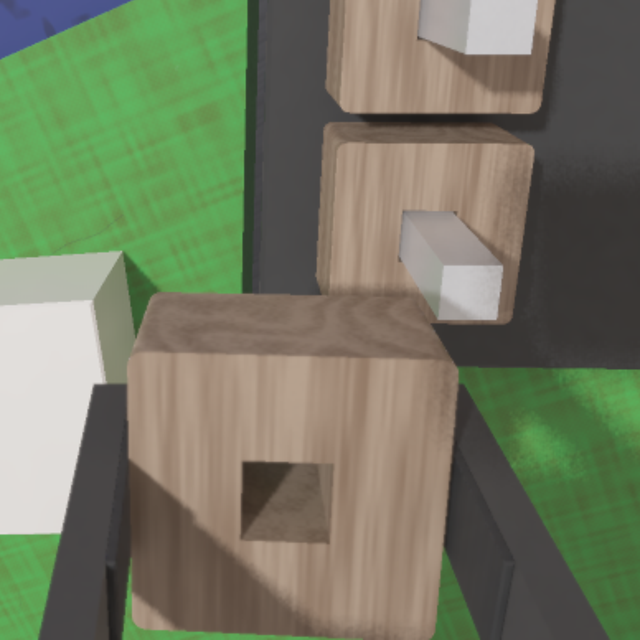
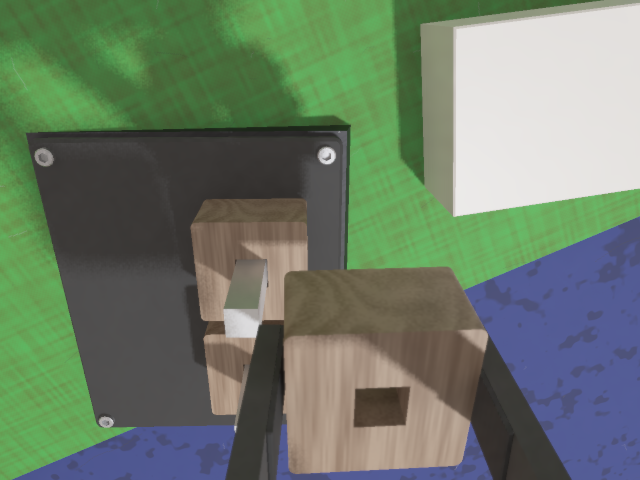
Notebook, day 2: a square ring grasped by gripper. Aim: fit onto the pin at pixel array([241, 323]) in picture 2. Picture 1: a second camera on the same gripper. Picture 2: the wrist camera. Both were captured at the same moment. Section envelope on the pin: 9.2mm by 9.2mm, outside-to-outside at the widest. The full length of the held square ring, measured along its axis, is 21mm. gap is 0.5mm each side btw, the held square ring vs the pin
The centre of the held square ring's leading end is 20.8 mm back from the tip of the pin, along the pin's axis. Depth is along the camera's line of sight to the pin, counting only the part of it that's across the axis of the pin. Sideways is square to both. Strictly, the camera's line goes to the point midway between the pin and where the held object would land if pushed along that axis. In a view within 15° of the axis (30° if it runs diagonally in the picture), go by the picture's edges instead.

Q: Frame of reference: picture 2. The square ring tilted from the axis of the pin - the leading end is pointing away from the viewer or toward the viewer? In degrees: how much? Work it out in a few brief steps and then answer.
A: If it were straight, the square ring would be seen about 36° from end-on
It's seen about 40° from end-on
Its tail end leans 40 - 36 = 4° away from the viewer, so its leading end points toward the viewer
So: Toward, 4 deg
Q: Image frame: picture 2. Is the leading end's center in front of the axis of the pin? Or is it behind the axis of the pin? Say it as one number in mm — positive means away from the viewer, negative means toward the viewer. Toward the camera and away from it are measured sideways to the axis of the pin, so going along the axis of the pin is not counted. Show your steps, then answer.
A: Picture 2: leading end at (365,335), pin at (241,323)
Picture 1: leading end at (279,417), pin at (470,293)
Let g be the gap along the axis, d the offset away from picture 2's camera, and s the offset to the right in picture 2
s ≈ 30.6 mm
In picture 2 it looks -2.3 mm out along the axis: 0.57 g + 0.81 d - 0.16 s = -2.3
In picture 1 it looks -0.6 mm out along the axis: 0.46 g - 0.67 d - 0.59 s = -0.6
Solving: g = 21.0 mm, d = -11.6 mm
So: -11.6
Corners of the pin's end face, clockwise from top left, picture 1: (443,265), (503,265), (496,320), (438,319)
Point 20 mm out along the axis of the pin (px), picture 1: (513,349)
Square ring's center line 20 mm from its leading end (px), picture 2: (380,402)
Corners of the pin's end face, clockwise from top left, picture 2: (223,309), (257,308), (259,337), (225,337)
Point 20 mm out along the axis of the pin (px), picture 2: (231,371)
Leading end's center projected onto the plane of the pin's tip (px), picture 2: (357,288)
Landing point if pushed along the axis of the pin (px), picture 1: (270,350)
